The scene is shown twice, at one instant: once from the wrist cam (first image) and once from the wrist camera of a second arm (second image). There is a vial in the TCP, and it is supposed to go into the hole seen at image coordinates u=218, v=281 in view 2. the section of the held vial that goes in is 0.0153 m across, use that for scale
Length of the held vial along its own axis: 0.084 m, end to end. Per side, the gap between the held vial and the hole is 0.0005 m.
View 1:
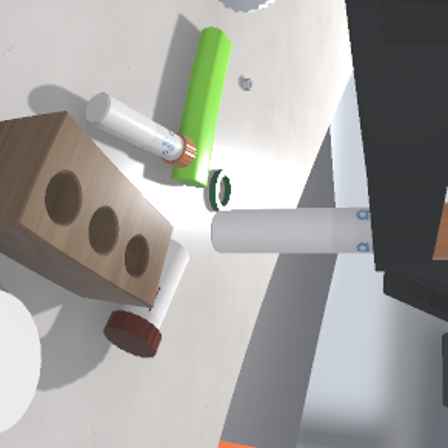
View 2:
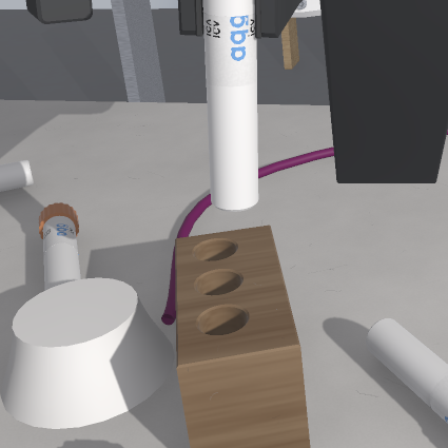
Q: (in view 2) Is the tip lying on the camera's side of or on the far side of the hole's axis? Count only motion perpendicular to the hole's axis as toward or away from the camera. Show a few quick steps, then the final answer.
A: View 2: tip at (234, 202), hole at (218, 281)
View 1: tip at (218, 231), hole at (104, 230)
Let g be the gap along the axis, d the offset away from view 2's camera, and s the offset to the right in view 2
s ≈ 8.9 mm
In view 2 it looks 24.4 mm out along the axis: 0.86 g + 0.52 d - 0.01 s = 24.4
In view 1 it looks 40.4 mm out along the axis: 0.77 g - 0.59 d + 0.24 s = 40.4
Solving: g = 37.8 mm, d = -15.5 mm
So: camera's side
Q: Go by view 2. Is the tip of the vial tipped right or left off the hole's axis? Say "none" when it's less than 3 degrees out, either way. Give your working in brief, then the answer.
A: Tip at (234, 202)
50 mm back along its center line: (230, 51)
If it were straight, that would be at (216, 52)
The difference has a component of 14.7 px right
At about 3.39 px/mm, that's 14.7 / 3.39 = 4.3 mm
Its rear end leans asin(4.3 / 50) = 5° that way, so its tip points left
So: left
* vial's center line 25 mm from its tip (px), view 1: (286, 230)
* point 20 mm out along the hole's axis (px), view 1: (148, 233)
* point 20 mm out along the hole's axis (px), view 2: (211, 232)
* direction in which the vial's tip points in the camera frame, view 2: [-0.04, 0.92, 0.40]
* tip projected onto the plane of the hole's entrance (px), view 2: (247, 300)
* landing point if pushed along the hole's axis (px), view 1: (132, 226)
